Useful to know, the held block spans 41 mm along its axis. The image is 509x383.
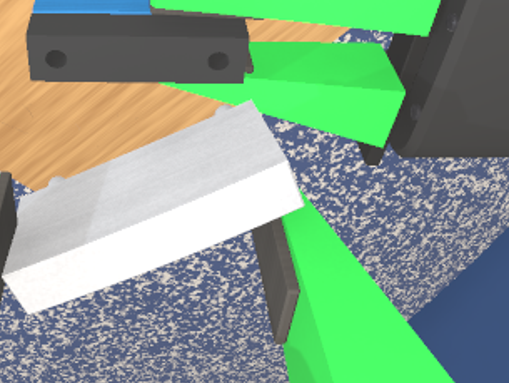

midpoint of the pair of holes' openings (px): x=137, y=60
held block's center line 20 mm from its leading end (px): x=144, y=190
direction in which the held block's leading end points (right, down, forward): [-0.06, -0.31, 0.95]
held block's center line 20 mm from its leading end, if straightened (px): x=140, y=215
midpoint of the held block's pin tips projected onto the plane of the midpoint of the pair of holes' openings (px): x=140, y=77

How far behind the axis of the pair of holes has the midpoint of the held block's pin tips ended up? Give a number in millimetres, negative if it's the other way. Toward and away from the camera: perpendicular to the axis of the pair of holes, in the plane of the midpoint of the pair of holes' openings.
5.7

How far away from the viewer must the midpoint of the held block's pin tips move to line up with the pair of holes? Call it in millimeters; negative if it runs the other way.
-5.7

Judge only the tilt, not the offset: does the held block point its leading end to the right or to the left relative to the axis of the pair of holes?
left

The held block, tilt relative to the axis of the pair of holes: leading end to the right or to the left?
left

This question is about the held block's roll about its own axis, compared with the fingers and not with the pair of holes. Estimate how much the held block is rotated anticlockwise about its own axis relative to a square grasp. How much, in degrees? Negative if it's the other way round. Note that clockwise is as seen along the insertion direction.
24.9

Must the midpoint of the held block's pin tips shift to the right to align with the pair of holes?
no

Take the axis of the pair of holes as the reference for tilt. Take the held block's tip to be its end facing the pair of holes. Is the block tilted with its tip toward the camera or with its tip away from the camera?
It's tilted 19.8° with its tip away from the camera.

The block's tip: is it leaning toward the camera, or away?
away

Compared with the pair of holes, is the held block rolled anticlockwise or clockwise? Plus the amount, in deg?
24.4° anticlockwise
